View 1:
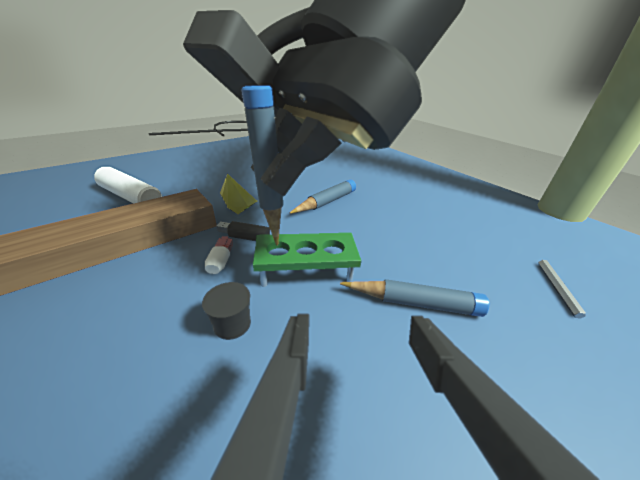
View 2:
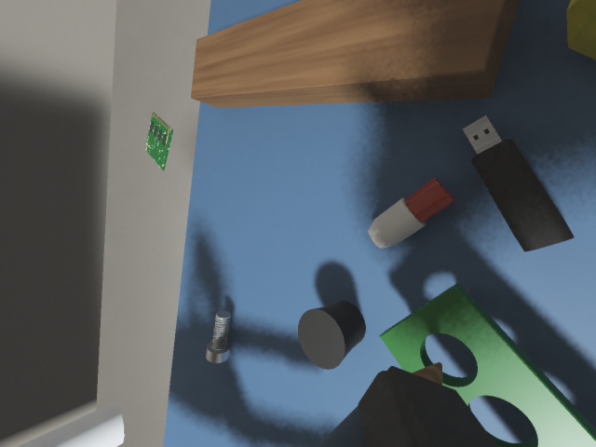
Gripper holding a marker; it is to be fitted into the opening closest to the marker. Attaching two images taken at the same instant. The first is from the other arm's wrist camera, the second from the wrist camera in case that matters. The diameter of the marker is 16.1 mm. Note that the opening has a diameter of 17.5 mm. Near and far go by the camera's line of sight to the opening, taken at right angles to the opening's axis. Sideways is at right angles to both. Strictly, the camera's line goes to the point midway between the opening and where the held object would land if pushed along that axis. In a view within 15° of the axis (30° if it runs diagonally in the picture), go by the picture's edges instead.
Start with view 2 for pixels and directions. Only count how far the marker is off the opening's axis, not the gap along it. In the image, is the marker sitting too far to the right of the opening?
No

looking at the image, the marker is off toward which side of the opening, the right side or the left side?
the left side

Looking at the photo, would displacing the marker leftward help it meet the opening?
No

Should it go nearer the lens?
Yes

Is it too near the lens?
No

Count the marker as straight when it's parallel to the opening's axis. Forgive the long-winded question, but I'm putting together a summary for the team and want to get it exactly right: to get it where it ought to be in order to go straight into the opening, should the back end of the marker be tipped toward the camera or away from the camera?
Away

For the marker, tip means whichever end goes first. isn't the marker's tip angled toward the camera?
no
